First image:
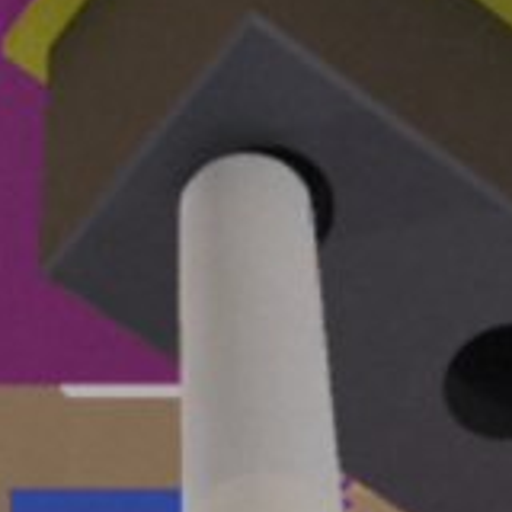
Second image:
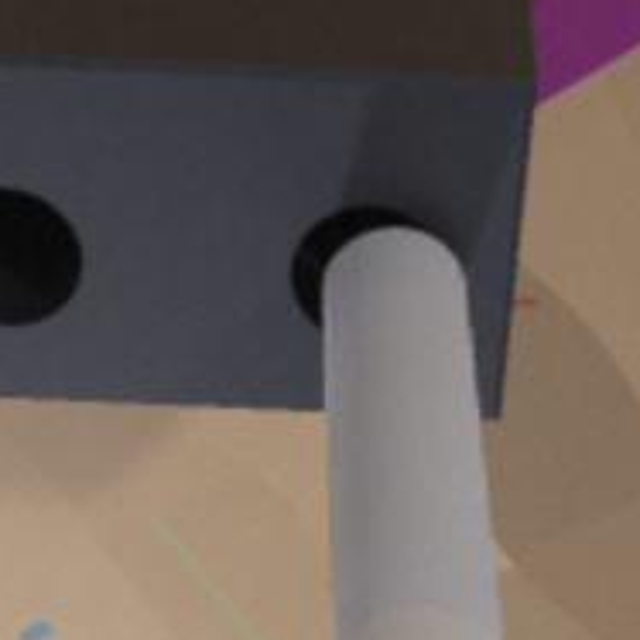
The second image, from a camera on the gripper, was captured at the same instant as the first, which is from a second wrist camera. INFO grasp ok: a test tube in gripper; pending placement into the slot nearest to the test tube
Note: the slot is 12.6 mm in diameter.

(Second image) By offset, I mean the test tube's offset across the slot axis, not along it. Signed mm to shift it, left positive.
2 mm
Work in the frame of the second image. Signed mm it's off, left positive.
-2 mm
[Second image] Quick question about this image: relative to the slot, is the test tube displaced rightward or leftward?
It's displaced rightward.
